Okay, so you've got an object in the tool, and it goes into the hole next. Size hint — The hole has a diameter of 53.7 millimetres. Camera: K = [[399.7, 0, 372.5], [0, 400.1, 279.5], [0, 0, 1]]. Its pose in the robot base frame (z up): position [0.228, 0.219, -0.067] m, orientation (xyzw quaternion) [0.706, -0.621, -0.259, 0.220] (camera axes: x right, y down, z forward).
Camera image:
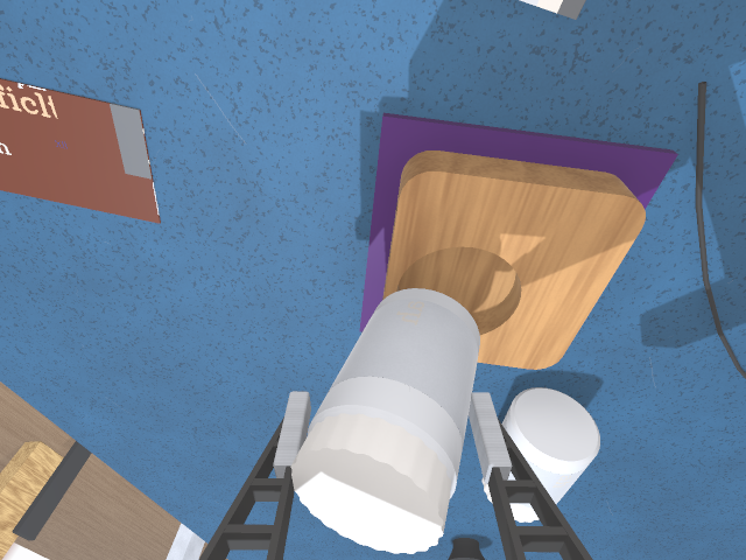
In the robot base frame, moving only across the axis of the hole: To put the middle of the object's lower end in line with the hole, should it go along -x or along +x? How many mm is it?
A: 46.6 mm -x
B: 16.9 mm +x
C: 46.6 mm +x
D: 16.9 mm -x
B
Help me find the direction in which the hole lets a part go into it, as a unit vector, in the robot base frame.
[0.00, 0.00, -1.00]
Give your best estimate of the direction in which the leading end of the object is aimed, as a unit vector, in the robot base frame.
[-0.11, -0.25, -0.96]
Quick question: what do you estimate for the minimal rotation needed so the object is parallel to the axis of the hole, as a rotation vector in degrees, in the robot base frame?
[14, -6, 0]
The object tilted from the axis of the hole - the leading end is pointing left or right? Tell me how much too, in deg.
right, 12°
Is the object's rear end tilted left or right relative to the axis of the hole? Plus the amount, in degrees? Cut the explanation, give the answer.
left, 12°
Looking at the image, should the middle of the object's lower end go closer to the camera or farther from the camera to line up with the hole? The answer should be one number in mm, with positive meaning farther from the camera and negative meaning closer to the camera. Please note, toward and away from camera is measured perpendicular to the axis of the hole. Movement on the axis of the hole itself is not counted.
-13.6
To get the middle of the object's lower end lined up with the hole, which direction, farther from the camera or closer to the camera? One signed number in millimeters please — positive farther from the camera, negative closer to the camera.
-13.6
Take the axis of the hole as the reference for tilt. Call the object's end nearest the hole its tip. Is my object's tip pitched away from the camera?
Yes.
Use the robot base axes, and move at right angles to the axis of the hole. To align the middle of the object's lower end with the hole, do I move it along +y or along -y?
-y
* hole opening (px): (457, 297)
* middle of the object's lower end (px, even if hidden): (424, 332)
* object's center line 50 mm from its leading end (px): (394, 418)
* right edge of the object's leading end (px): (475, 337)
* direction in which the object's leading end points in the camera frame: [0.32, -0.49, 0.81]
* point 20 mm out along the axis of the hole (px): (460, 330)
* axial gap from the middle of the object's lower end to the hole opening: 7.7 mm
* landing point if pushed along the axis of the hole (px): (424, 320)
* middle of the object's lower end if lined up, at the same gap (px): (458, 309)
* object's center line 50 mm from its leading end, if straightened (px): (425, 435)
